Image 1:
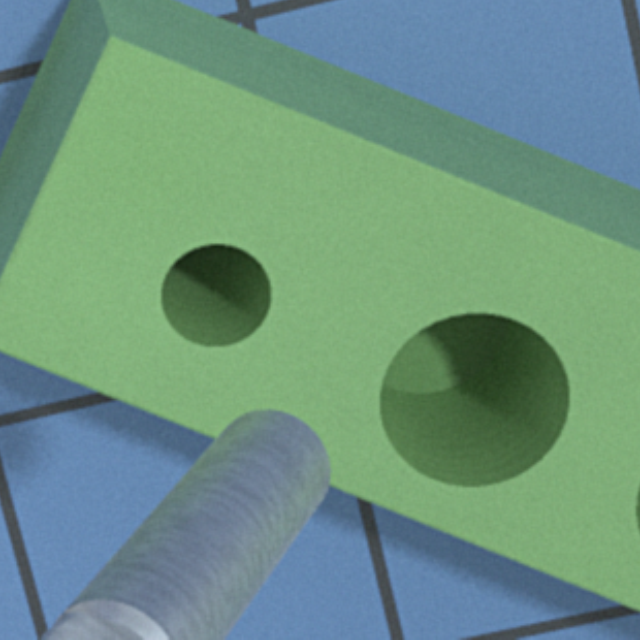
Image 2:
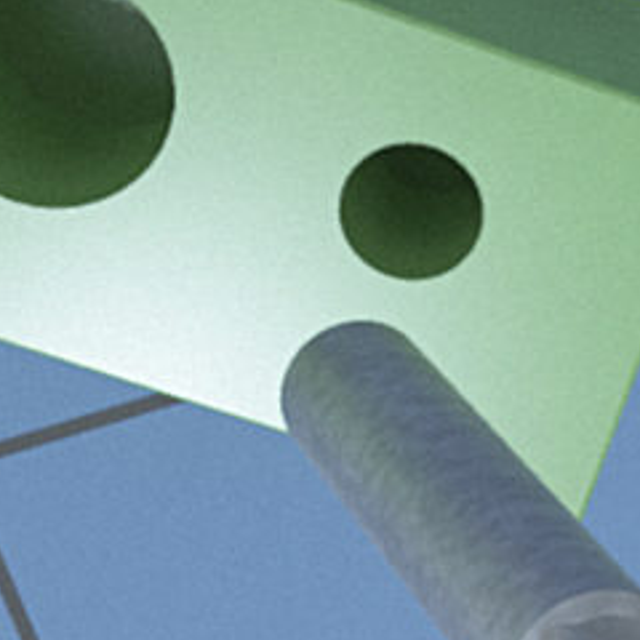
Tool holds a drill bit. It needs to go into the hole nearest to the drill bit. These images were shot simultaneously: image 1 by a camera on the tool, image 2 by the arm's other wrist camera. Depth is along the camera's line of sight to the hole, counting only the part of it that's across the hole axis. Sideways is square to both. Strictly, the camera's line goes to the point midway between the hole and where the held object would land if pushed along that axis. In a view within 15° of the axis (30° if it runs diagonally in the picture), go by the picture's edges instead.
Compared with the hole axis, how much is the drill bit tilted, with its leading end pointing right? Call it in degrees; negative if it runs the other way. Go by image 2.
-22

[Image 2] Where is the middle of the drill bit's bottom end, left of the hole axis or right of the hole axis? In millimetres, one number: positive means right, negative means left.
0

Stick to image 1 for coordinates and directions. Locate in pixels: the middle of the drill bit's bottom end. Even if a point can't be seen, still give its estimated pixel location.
(275, 461)

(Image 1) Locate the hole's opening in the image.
(216, 295)

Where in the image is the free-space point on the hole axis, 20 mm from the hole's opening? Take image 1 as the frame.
(239, 361)

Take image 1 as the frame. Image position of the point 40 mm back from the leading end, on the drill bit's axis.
(148, 622)

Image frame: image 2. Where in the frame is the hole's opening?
(411, 212)

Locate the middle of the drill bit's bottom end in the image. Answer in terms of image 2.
(350, 386)

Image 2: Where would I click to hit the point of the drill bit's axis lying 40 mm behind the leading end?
(540, 612)

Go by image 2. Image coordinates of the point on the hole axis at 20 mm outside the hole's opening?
(387, 281)

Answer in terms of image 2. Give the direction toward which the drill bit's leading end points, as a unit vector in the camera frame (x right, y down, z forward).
[-0.45, -0.32, 0.83]

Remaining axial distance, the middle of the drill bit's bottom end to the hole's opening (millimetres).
45 mm

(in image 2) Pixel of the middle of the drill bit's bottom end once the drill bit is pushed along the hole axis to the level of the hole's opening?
(410, 211)

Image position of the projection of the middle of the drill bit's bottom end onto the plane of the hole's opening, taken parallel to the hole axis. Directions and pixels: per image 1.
(217, 296)

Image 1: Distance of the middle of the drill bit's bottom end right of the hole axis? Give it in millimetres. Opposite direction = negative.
0
